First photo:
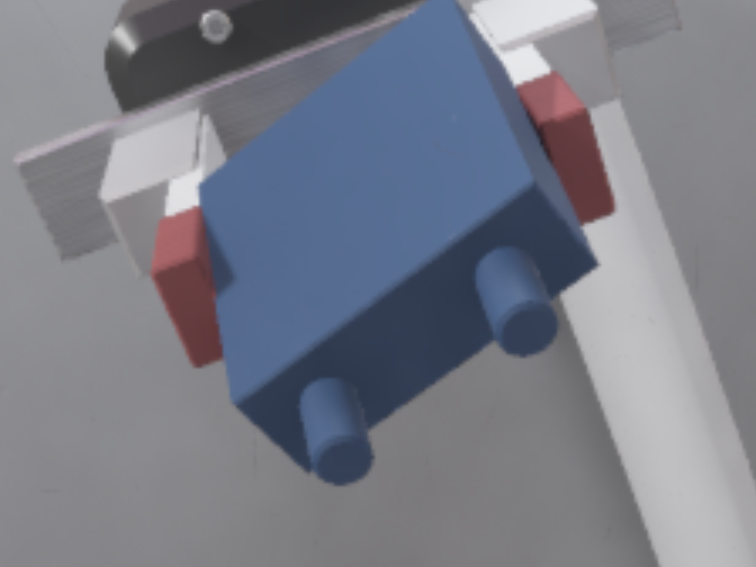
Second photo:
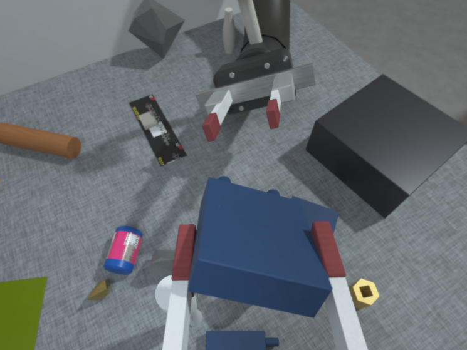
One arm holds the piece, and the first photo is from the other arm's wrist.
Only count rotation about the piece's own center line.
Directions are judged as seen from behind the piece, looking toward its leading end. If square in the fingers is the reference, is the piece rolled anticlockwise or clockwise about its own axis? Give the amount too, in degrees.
18 deg clockwise

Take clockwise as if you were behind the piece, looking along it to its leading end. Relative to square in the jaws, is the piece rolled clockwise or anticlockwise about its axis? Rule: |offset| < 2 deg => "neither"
Clockwise

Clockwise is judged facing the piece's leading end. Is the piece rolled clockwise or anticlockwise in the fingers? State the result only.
Anticlockwise

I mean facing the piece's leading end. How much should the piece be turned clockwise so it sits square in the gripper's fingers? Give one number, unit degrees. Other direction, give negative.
+18
